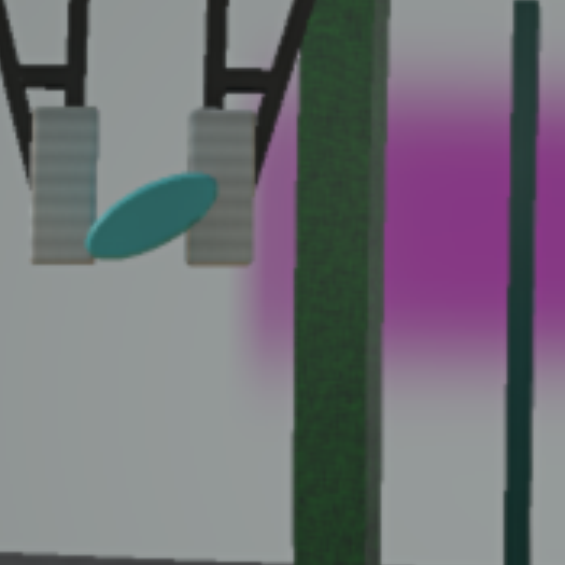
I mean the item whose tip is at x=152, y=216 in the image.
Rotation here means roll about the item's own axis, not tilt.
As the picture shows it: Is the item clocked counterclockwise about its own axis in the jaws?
yes
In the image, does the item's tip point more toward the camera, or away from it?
toward
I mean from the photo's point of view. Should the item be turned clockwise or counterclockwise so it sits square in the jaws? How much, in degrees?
clockwise, 28°
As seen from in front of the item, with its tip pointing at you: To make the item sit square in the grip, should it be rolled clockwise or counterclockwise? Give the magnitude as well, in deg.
clockwise, 28°
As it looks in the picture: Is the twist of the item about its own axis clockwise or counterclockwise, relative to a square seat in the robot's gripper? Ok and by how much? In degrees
counterclockwise, 28°
